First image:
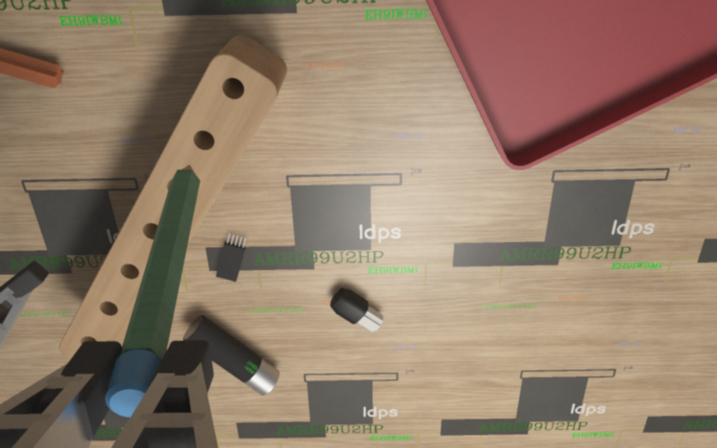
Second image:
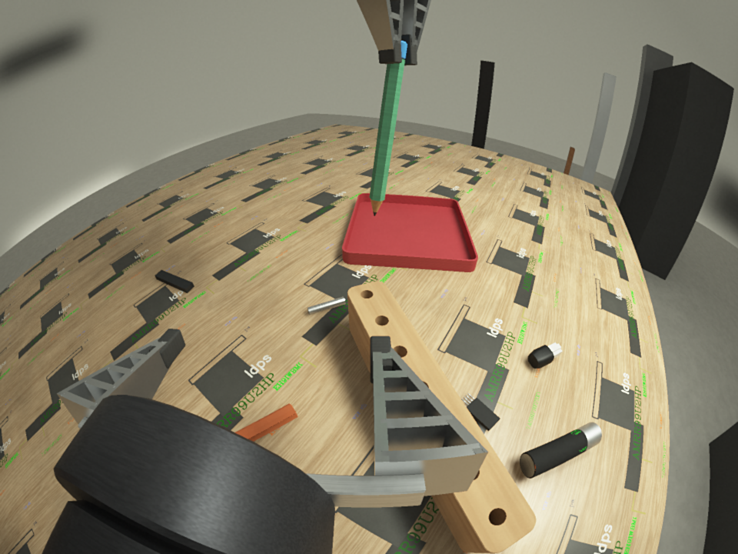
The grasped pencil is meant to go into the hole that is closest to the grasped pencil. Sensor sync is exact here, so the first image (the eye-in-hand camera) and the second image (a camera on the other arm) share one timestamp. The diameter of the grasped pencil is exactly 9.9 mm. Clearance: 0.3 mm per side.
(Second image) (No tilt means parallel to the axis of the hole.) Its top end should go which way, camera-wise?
Toward the camera.

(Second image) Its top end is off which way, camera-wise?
Away from the camera.

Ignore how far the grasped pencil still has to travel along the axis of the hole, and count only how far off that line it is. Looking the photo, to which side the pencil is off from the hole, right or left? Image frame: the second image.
Right

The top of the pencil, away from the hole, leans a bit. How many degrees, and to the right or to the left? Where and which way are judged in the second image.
6° to the right

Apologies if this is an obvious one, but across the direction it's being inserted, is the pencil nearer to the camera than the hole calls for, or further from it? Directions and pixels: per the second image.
nearer

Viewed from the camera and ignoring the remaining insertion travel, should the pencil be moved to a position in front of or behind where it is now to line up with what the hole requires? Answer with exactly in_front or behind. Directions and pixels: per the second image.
behind
